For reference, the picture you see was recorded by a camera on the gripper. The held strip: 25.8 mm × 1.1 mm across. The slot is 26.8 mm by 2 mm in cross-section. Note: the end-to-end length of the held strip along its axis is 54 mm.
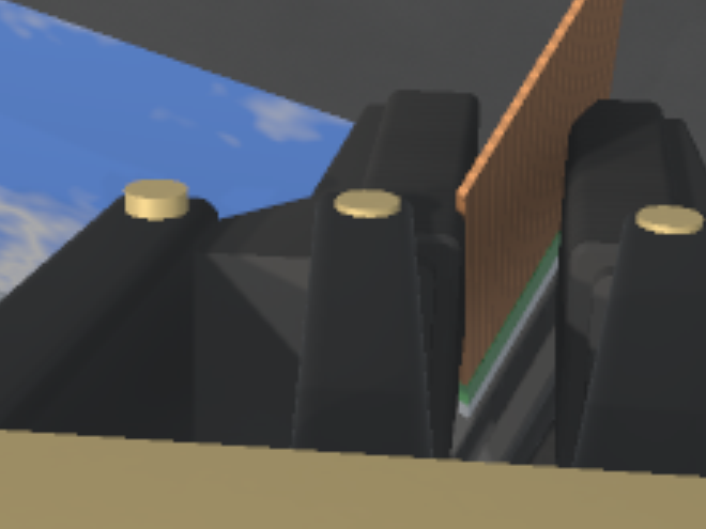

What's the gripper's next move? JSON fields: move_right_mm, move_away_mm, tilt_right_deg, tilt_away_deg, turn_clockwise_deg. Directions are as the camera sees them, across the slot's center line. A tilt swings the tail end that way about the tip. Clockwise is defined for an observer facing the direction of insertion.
{"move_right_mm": -0.3, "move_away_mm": 0.2, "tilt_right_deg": 0, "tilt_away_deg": 0, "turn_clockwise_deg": 0}

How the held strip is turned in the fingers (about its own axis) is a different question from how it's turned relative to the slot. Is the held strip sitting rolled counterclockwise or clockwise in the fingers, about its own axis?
Clockwise
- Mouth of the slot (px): [520, 362]
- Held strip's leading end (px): [529, 306]
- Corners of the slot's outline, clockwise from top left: [572, 256], [589, 264], [467, 472], [450, 463]
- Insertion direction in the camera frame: [0.08, 0.33, 0.94]
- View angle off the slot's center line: 18.4°
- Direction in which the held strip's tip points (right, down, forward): [0.08, 0.33, 0.94]
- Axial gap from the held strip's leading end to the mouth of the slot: 18 mm
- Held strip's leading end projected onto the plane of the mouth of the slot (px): [524, 364]
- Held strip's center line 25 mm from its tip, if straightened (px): [537, 207]
